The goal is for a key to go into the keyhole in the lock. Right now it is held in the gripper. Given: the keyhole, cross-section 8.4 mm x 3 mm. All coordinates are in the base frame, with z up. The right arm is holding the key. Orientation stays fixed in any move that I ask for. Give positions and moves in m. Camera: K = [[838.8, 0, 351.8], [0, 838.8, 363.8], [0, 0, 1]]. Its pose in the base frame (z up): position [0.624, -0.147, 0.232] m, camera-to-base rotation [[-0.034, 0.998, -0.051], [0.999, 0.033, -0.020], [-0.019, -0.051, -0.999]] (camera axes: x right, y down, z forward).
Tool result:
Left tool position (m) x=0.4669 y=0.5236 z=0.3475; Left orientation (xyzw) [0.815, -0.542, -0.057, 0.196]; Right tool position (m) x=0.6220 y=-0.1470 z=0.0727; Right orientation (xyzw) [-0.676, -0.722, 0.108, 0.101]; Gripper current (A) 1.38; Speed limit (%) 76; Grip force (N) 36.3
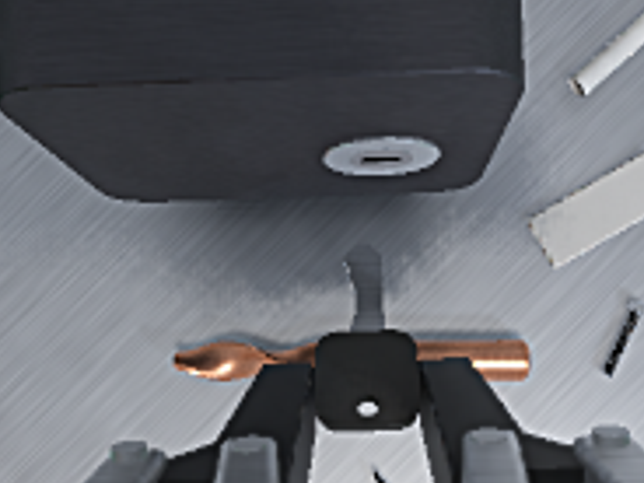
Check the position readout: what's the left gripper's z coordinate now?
0.3475

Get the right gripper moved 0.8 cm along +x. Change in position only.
x=0.0080 y=0.0000 z=0.0000

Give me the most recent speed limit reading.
76%
